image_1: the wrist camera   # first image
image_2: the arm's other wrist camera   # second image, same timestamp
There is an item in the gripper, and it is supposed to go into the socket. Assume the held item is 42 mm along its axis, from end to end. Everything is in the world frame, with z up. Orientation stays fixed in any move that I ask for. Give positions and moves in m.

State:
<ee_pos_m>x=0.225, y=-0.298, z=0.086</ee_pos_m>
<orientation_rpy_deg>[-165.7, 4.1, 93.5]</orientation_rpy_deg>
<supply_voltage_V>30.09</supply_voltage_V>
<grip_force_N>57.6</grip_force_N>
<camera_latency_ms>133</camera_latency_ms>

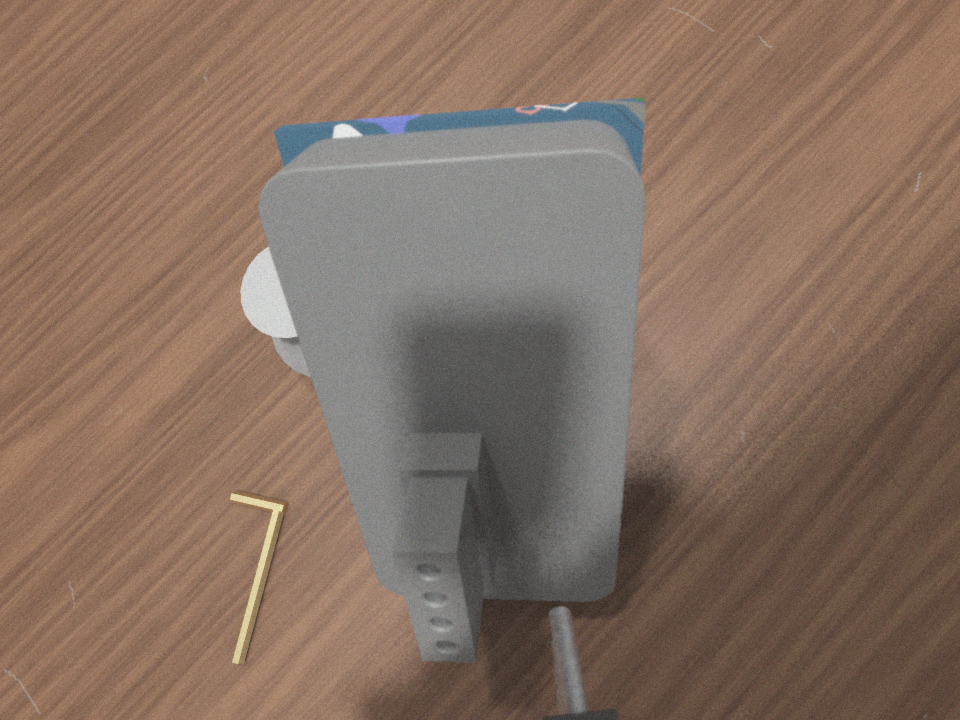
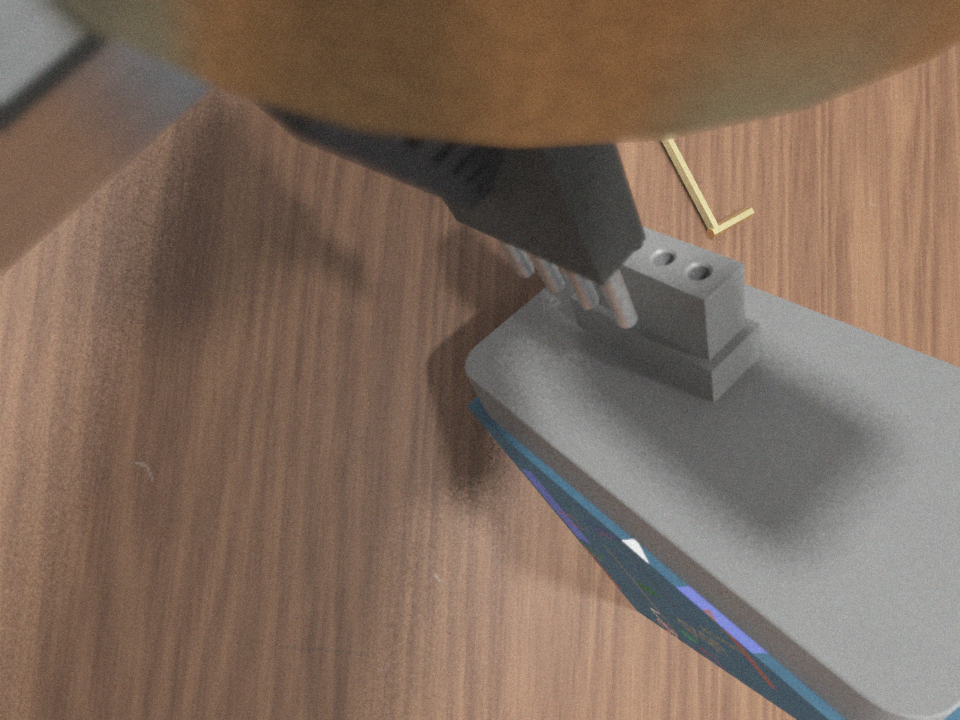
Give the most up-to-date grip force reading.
57.6 N
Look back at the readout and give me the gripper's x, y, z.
x=0.225, y=-0.298, z=0.086
